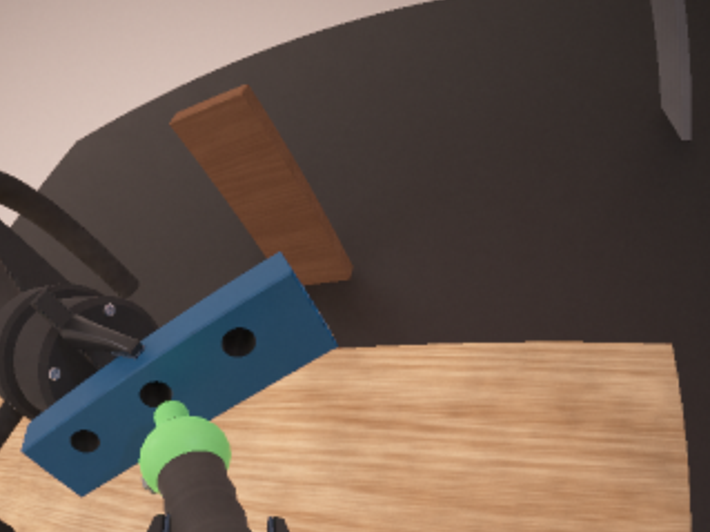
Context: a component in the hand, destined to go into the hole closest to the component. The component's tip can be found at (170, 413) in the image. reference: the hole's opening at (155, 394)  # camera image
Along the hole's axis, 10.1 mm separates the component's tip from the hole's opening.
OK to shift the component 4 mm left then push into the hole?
No. Swing the component's back end 10° left, pivoting on its tip. Then make that move, and guide it straight in.
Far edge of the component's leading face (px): (170, 426)
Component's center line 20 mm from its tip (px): (185, 458)
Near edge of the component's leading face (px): (170, 400)
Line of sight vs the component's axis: 39°
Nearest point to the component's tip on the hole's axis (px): (155, 414)
